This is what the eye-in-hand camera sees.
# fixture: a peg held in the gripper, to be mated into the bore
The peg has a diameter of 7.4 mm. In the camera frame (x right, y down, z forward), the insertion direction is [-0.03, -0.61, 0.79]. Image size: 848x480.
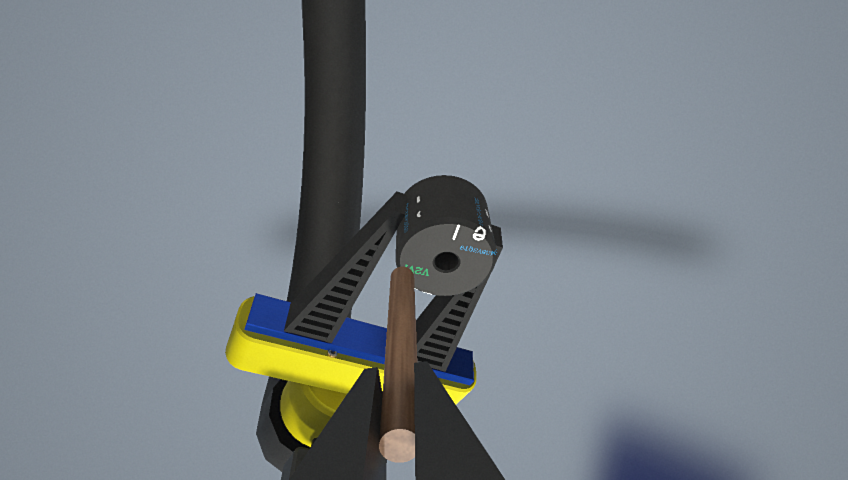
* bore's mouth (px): [446, 262]
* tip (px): [402, 277]
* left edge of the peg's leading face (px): [390, 278]
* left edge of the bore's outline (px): [434, 262]
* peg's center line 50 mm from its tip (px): [401, 368]
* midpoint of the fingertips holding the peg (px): [400, 392]
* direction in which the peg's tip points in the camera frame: [-0.04, -0.33, 0.94]
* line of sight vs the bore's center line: 40.0°
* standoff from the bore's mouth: 30 mm
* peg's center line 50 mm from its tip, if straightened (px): [399, 418]
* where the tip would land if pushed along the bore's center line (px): [403, 220]

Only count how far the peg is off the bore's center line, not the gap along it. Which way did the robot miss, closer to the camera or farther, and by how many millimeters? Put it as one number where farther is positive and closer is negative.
-20 mm

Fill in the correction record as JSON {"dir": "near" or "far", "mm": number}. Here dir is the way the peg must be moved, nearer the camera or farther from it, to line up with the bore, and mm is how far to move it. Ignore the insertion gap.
{"dir": "far", "mm": 20}

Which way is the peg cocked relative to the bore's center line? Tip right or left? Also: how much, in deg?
left, 1.3°

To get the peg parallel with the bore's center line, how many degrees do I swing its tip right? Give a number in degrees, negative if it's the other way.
1.3

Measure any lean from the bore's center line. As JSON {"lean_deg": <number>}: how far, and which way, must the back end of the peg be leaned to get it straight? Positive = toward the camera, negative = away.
{"lean_deg": -17.9}

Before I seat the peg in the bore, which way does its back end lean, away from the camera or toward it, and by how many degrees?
Toward the camera, by 17.9 degrees.
